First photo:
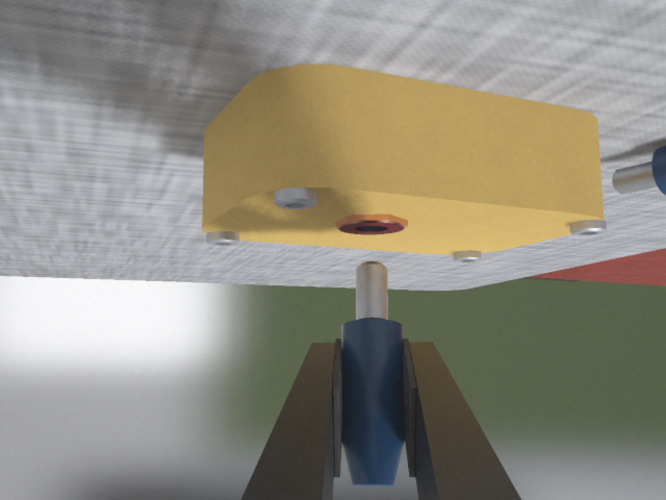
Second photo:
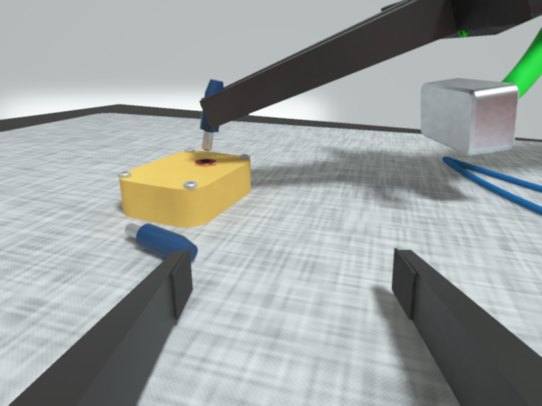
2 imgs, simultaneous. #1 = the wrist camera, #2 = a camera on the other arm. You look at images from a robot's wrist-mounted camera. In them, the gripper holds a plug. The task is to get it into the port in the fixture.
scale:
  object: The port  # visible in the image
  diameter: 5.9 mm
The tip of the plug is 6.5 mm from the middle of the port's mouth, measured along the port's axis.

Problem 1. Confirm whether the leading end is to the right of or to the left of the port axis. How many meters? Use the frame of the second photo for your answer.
right, 0.0006 m
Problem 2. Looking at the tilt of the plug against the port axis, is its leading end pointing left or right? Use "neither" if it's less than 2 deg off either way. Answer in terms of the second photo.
left
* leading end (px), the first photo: (371, 264)
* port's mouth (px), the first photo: (371, 228)
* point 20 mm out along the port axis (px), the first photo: (372, 342)
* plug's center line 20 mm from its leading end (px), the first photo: (372, 379)
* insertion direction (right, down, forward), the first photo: [0.00, -0.99, 0.16]
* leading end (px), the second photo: (206, 149)
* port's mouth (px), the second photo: (205, 161)
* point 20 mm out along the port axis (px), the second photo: (204, 124)
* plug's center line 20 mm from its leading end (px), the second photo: (211, 112)
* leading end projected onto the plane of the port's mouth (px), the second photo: (206, 161)
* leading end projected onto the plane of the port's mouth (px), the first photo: (371, 228)
